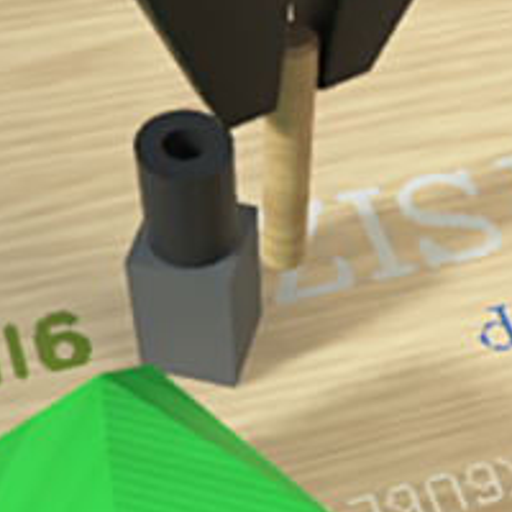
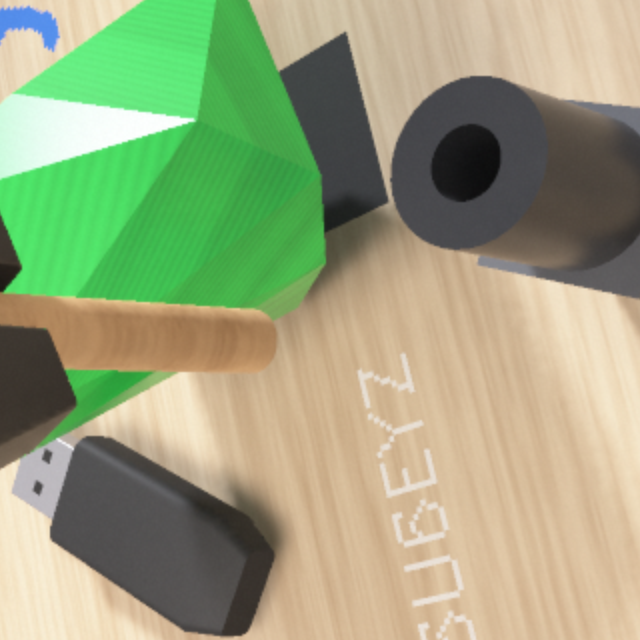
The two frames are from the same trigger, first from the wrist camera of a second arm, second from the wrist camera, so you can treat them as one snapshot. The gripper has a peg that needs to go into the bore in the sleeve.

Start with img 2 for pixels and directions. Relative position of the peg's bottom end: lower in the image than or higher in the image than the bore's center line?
Lower
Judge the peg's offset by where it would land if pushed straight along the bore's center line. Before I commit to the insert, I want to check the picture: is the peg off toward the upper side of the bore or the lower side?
It's off toward the lower side in the picture.
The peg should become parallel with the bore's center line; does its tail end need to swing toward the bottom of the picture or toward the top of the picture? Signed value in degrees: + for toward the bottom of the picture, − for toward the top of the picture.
-2
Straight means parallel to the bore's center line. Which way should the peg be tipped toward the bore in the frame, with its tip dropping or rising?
dropping
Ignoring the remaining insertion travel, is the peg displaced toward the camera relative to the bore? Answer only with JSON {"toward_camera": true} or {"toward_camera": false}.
{"toward_camera": false}
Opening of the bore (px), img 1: [184, 144]
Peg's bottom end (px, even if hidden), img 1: [283, 257]
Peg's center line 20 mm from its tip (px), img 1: [287, 155]
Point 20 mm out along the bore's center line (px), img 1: [174, 36]
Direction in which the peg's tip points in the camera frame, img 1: [-0.13, 0.54, 0.83]
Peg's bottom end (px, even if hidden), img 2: [257, 341]
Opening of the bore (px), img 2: [465, 163]
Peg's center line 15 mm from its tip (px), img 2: [145, 336]
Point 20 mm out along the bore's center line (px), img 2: [319, 123]
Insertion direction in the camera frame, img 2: [0.76, 0.02, 0.65]
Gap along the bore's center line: 0.2 mm
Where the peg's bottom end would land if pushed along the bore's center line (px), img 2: [258, 341]
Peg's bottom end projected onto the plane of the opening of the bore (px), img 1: [283, 258]
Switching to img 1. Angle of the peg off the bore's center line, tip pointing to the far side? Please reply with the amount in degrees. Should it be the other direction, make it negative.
1
